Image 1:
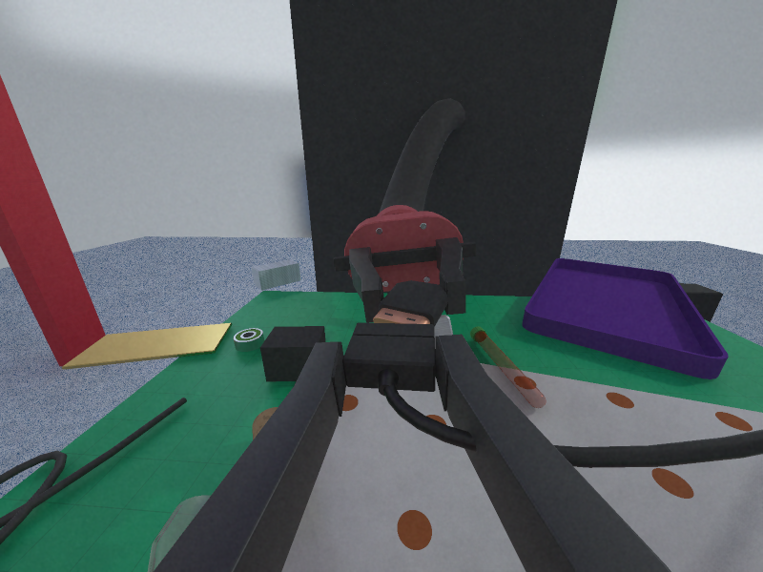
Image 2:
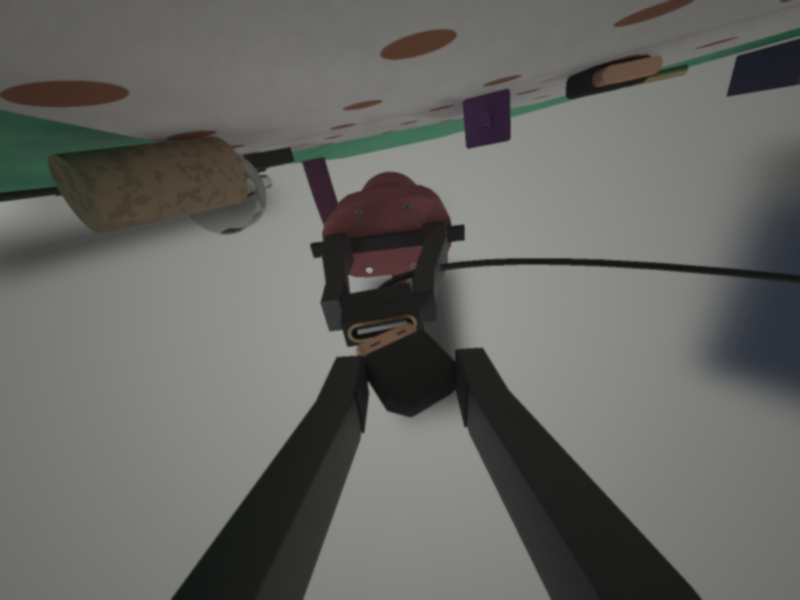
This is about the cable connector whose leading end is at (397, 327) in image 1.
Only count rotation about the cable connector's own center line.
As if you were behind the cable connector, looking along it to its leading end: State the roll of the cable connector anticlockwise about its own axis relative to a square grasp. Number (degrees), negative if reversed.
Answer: -3
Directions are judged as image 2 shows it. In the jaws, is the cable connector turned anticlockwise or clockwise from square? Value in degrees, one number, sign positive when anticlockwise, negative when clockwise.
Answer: -3
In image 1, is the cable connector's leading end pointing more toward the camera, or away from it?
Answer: toward
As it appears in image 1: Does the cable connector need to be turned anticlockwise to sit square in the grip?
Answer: no
